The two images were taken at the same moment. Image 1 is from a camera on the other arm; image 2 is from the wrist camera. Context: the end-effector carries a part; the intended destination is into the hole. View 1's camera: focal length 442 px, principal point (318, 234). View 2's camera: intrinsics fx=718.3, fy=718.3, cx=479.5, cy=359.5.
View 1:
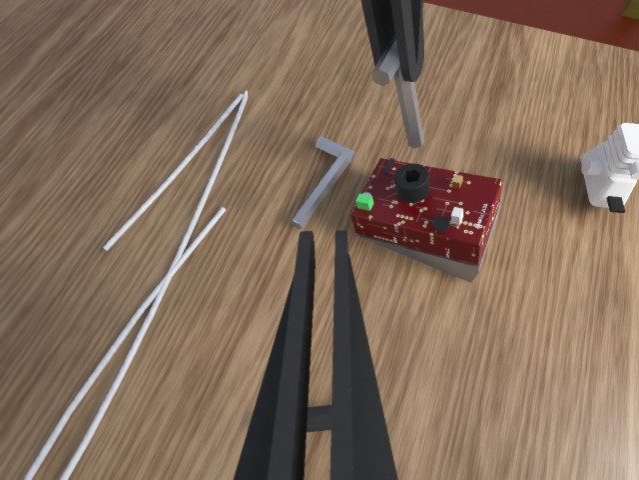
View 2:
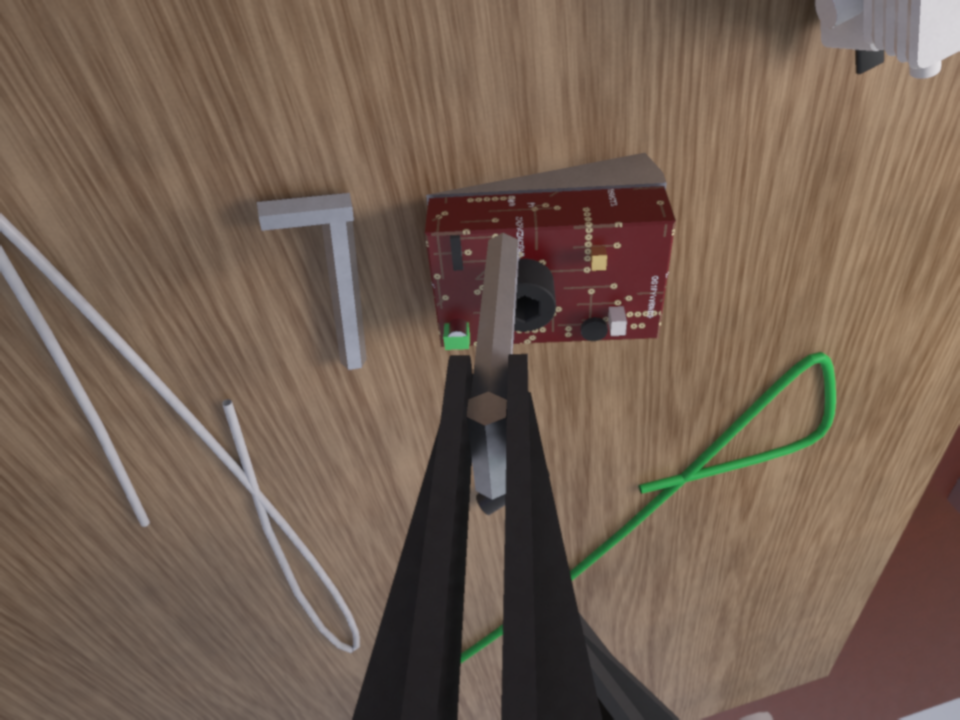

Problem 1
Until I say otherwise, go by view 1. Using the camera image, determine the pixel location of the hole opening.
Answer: (411, 175)
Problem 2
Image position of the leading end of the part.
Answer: (416, 143)
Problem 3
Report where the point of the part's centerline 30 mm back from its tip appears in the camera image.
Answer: (407, 97)
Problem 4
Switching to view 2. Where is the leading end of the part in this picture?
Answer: (503, 245)
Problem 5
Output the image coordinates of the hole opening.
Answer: (524, 309)
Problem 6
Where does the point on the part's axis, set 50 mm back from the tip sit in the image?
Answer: (490, 396)
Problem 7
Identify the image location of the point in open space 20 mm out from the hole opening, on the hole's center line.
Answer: (527, 361)
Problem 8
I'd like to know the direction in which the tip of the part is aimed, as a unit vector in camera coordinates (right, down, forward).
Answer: [0.08, -0.71, 0.70]
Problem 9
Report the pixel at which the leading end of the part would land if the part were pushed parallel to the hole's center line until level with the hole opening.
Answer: (503, 244)
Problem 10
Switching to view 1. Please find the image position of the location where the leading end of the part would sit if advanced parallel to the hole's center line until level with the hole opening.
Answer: (416, 144)
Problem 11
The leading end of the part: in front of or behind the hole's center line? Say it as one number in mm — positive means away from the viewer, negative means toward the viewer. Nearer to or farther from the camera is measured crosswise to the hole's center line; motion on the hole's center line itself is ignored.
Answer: 21.3
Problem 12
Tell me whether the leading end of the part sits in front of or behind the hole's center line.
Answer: behind
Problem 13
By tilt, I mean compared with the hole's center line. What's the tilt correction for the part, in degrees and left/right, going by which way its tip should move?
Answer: 4° left
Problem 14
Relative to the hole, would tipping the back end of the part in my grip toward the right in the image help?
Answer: Yes
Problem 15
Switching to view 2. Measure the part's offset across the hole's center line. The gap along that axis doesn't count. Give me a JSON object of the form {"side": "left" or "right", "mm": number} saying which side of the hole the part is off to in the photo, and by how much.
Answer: {"side": "left", "mm": 4.7}
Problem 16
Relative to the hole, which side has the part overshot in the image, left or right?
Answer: Left
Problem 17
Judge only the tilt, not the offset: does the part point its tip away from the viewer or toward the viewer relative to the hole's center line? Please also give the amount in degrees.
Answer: toward, 1°
